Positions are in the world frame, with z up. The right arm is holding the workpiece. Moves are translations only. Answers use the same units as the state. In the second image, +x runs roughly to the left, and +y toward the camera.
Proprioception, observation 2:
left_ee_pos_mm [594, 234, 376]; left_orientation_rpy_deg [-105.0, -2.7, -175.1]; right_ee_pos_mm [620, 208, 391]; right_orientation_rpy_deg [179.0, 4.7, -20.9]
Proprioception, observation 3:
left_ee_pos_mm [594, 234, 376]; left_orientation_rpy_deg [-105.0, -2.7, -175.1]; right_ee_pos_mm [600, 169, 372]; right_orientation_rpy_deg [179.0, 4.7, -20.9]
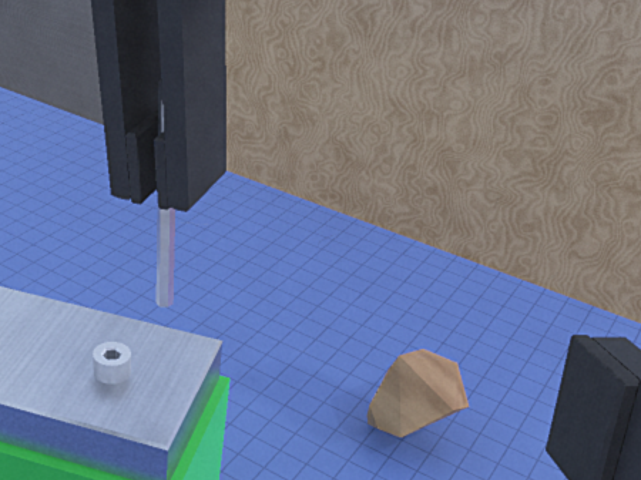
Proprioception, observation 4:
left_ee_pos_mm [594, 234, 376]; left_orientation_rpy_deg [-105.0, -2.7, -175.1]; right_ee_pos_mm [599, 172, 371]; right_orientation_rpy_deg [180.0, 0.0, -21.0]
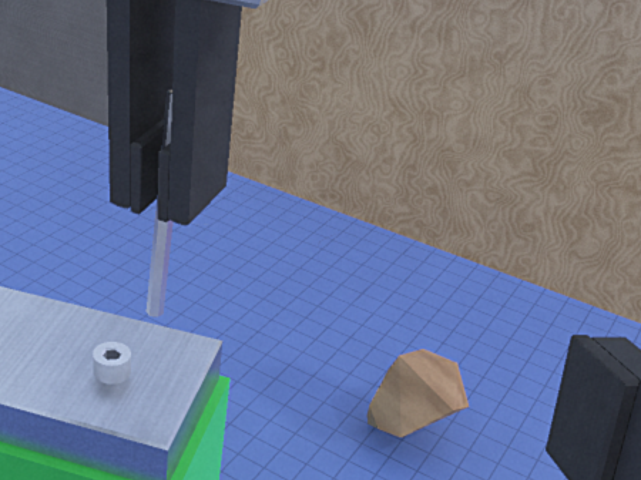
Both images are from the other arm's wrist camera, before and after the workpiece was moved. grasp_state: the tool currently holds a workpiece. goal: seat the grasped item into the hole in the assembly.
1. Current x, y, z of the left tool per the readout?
[594, 234, 376]
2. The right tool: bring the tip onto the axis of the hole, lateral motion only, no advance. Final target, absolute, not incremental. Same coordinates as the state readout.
[609, 170, 371]
